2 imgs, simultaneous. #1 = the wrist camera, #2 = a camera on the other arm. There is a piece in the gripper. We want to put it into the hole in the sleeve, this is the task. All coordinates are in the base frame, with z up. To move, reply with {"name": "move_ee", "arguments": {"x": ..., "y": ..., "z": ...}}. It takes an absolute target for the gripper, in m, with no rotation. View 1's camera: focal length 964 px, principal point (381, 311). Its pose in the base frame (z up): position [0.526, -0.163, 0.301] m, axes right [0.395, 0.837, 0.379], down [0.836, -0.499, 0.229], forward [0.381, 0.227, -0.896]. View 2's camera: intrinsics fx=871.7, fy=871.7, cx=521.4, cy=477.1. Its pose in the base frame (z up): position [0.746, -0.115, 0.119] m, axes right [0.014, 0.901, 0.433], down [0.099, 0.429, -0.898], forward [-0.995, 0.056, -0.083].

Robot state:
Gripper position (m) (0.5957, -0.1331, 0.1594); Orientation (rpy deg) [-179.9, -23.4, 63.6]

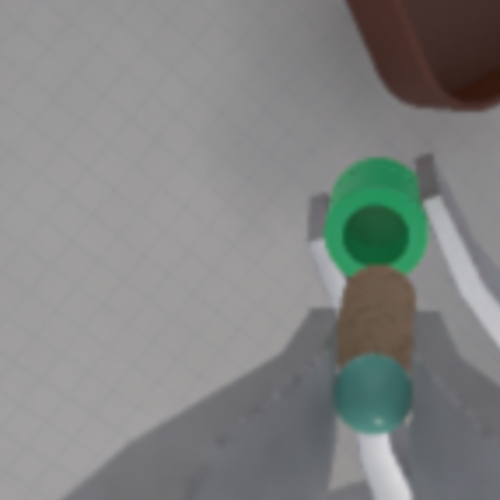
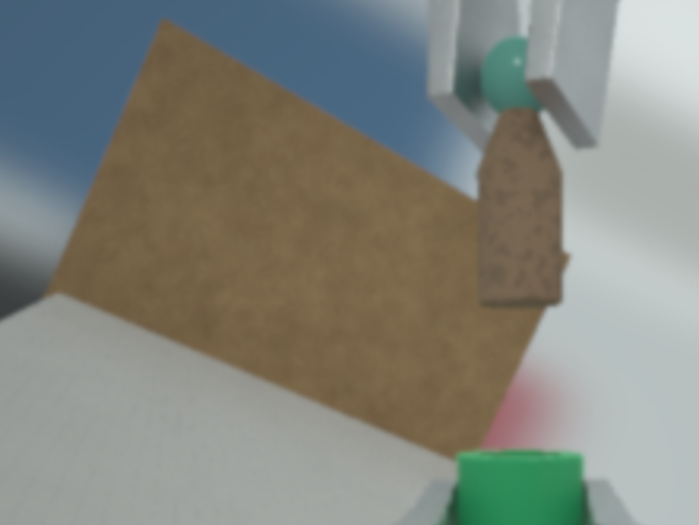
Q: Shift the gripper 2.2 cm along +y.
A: {"name": "move_ee", "arguments": {"x": 0.5957, "y": -0.1111, "z": 0.1594}}
